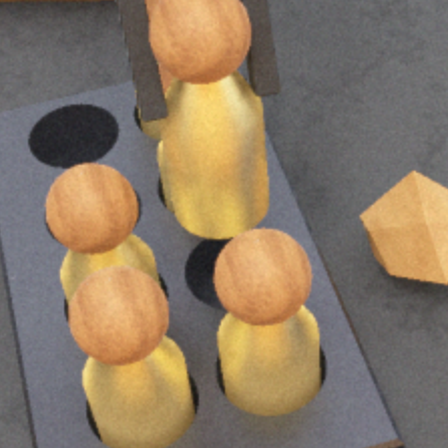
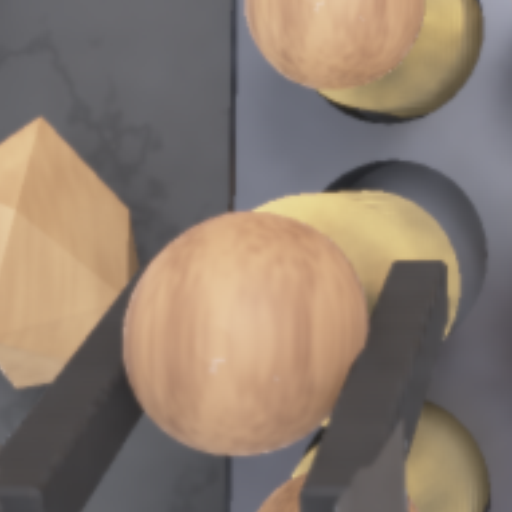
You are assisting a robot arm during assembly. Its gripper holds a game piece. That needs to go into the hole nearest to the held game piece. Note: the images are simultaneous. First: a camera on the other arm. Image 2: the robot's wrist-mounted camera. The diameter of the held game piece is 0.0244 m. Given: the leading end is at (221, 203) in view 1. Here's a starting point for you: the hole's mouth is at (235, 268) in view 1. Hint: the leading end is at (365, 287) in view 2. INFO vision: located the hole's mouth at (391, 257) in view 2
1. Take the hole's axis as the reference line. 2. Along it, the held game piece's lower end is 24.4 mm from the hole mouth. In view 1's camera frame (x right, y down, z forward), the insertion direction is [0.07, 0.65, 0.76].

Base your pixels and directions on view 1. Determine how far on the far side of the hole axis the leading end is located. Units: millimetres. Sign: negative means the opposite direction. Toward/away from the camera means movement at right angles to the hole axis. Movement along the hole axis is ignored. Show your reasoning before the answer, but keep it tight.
Leading end at (221, 203), hole at (235, 268)
Gap along the axis ≈ 24.4 mm
Pushed straight in, it lands at (229, 263)
Its miss has a component of 6.4 px away from the camera
Scale that way ≈ 2.88 px/mm
Offset = 6.4 / 2.88 = 2.2 mm
Final answer: 2.2

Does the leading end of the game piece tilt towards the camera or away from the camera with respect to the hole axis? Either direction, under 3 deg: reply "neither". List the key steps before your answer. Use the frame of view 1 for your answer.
If it were straight, the game piece would be seen about 42° from end-on
It's seen about 42° from end-on
Its tail end leans 42 - 42 = 0°
Final answer: neither
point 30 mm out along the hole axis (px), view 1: (226, 194)
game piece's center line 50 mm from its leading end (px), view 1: (202, 50)
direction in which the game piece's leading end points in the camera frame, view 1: [0.07, 0.65, 0.76]
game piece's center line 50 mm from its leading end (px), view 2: (262, 326)
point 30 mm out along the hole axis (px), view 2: (347, 270)
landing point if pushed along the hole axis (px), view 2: (399, 274)
